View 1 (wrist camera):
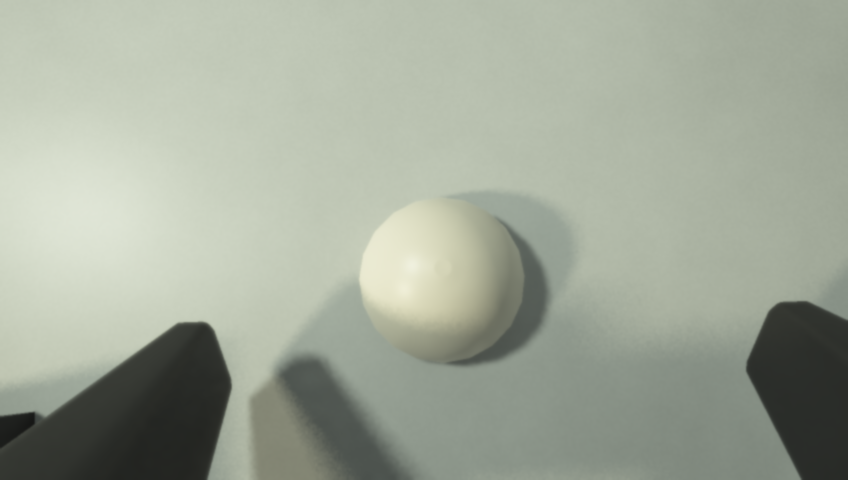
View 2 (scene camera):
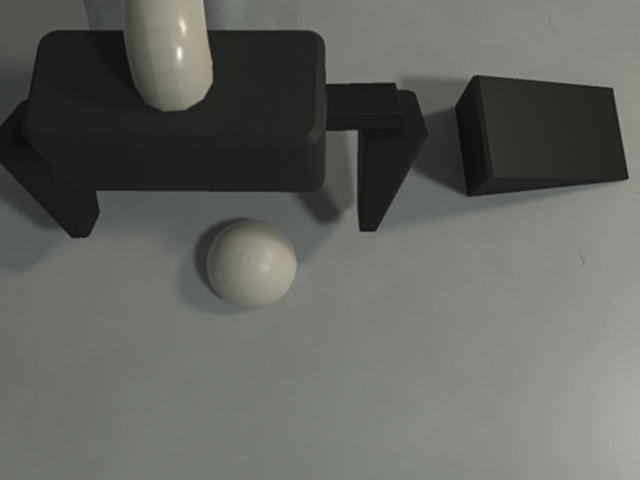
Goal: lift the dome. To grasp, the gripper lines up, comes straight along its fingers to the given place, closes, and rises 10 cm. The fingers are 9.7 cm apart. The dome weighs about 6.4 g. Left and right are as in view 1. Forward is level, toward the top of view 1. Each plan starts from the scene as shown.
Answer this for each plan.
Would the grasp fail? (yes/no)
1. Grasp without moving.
yes
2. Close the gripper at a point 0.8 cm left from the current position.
yes
